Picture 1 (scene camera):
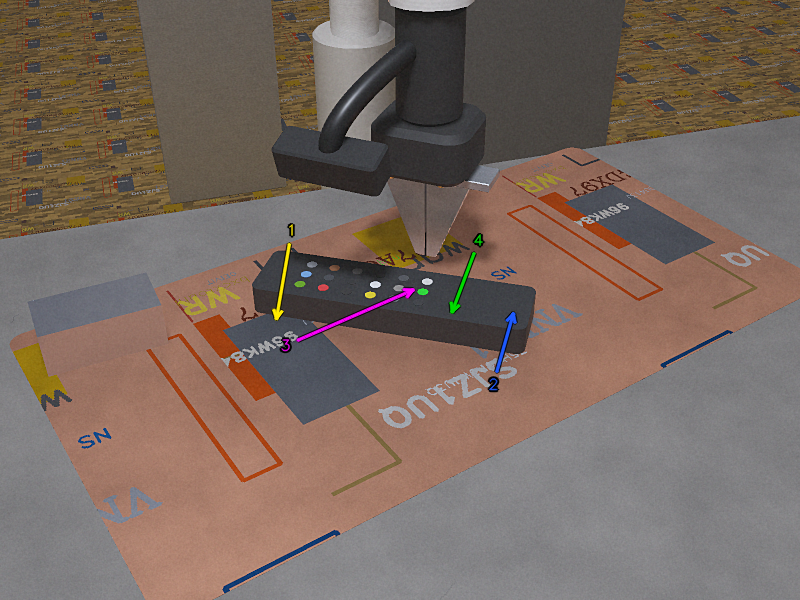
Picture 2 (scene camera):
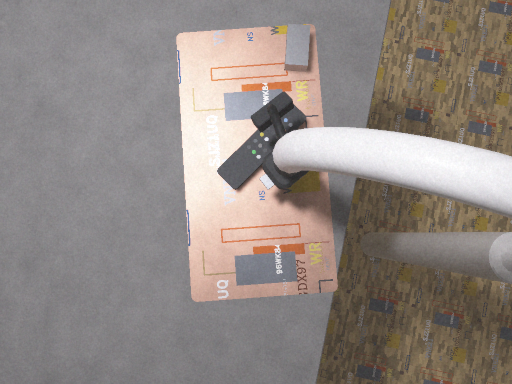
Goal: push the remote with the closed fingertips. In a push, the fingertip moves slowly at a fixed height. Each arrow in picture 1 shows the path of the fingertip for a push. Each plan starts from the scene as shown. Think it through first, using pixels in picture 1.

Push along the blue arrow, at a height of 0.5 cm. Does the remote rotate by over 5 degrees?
Center of mass: (393, 299)
Path: (496, 371) to (513, 313)
Looking along the push, its line passes 7.8 cm right of the center of mass.
Pushing on the right turns it counterclockwise.
Answer: Yes.

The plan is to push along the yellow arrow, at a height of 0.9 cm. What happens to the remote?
Center of mass: (393, 299)
Path: (289, 244) to (276, 318)
Looking along the push, its line passes 7.5 cm right of the center of mass.
Pushing on the right turns it counterclockwise.
Answer: It slides, and turns counterclockwise by about 30° (seen from above).
